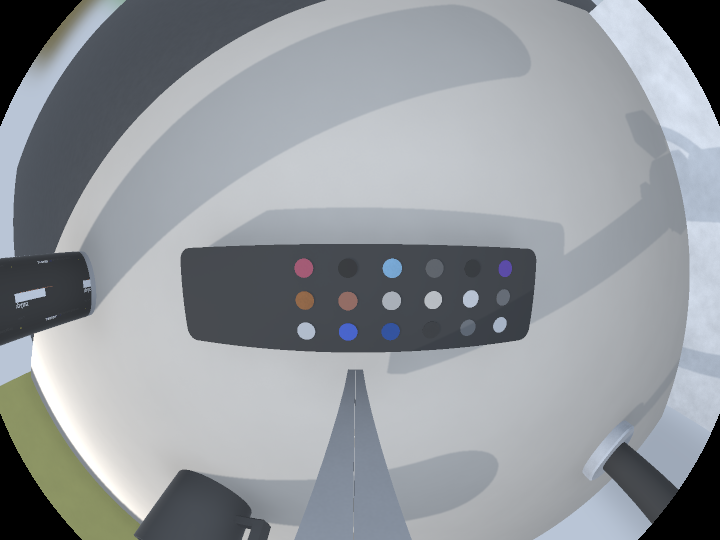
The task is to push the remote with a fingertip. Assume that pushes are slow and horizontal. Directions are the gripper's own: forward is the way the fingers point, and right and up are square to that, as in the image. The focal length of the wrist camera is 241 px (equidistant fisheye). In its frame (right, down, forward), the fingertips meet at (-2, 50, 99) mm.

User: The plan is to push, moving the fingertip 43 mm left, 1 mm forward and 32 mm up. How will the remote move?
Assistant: It slides, and turns clockwise by about 15° (seen from above).
